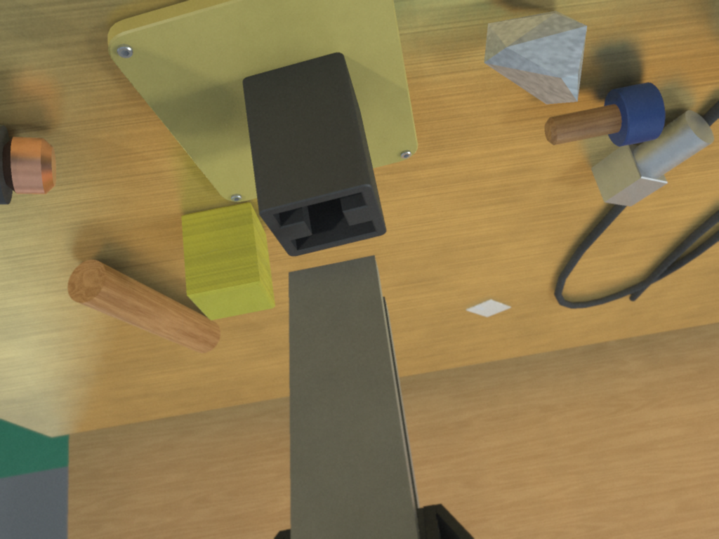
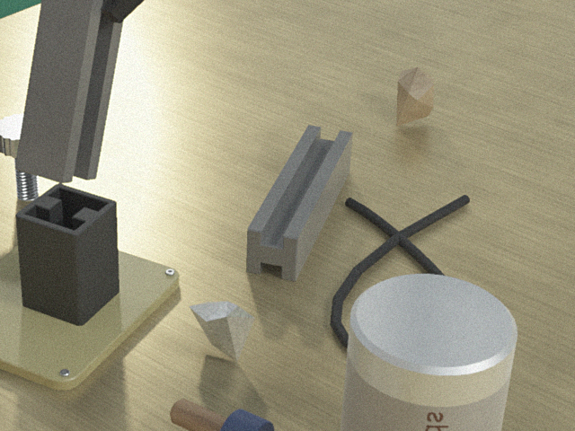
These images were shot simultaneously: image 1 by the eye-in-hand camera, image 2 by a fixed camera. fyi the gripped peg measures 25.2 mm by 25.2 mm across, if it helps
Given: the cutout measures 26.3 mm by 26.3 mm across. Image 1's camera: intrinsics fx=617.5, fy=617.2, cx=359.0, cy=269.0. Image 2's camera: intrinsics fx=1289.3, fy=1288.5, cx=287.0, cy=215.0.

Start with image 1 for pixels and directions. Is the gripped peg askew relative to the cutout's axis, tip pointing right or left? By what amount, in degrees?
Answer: 3.6° right
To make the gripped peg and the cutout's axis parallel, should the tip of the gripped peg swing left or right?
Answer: Left
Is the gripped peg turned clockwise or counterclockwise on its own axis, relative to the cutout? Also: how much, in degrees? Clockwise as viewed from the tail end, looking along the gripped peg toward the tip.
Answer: 2.5° clockwise
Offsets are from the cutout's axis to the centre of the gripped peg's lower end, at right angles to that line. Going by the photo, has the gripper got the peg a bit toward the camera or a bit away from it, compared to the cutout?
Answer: A bit away from the camera, 6.0 mm.
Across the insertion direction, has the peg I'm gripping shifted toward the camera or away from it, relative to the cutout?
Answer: It has shifted away from the camera.
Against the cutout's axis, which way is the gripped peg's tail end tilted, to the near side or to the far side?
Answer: Near side
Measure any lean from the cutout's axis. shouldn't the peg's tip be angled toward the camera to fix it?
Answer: yes
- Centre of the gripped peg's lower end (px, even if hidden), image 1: [340, 291]
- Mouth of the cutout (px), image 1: [327, 224]
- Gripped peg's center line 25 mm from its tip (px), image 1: [346, 358]
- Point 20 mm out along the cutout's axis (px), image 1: [337, 284]
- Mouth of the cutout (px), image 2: [66, 208]
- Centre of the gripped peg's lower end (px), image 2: [55, 174]
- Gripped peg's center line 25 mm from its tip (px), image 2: [65, 118]
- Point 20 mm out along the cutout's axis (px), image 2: [64, 168]
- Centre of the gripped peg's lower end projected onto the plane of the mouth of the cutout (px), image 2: [58, 213]
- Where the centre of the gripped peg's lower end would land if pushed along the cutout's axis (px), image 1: [330, 233]
